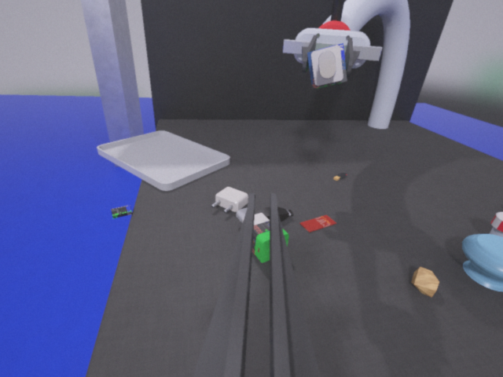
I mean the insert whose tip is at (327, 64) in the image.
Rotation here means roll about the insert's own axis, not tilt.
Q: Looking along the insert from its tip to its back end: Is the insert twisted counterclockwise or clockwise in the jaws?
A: counterclockwise
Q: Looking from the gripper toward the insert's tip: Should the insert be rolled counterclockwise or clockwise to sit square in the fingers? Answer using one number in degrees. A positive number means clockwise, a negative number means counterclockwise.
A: -18
